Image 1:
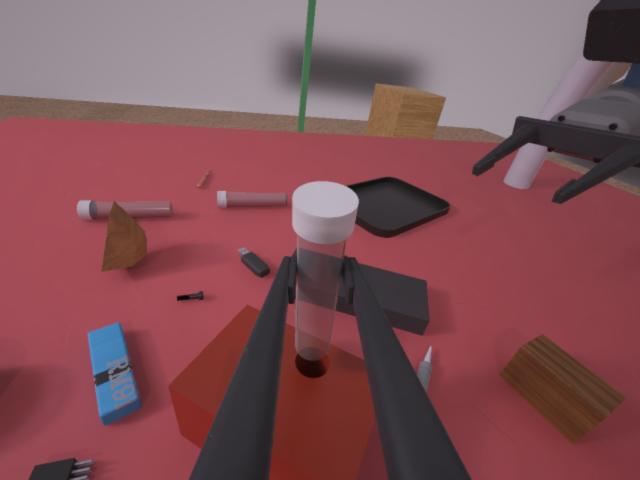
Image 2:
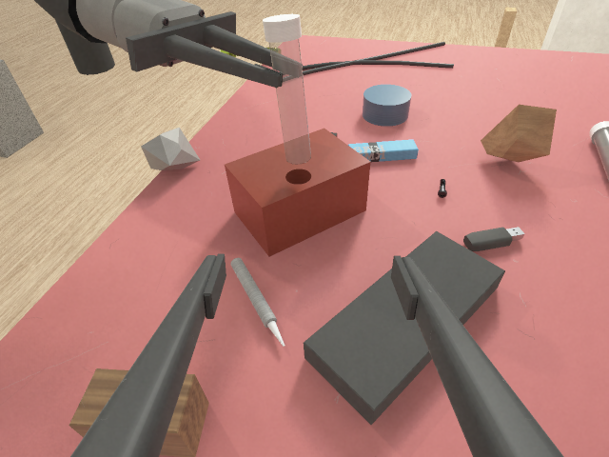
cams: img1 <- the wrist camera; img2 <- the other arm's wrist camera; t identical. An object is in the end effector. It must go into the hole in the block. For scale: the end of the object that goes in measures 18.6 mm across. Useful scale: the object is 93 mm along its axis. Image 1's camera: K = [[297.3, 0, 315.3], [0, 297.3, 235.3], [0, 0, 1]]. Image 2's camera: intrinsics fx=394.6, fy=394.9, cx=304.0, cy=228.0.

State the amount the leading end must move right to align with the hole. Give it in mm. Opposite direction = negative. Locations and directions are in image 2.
-1.1
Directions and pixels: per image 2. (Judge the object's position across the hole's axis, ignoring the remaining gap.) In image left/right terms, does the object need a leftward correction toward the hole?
Yes
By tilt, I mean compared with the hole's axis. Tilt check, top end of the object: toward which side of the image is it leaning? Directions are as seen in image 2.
Left
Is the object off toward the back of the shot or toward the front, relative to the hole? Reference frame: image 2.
Toward the back
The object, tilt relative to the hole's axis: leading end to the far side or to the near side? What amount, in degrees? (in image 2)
Near side, 7°
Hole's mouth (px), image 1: (312, 361)
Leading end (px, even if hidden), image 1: (312, 344)
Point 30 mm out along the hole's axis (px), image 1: (319, 326)
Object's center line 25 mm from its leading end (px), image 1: (314, 317)
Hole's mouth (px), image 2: (298, 176)
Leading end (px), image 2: (298, 159)
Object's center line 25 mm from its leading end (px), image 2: (294, 126)
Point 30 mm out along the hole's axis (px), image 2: (296, 141)
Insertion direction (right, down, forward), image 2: [0.04, 0.72, 0.69]
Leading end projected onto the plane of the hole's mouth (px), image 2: (299, 175)
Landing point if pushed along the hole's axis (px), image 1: (309, 361)
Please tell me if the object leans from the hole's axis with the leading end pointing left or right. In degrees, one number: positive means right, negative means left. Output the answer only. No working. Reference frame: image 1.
3
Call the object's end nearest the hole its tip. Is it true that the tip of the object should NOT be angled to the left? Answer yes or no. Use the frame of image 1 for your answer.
no
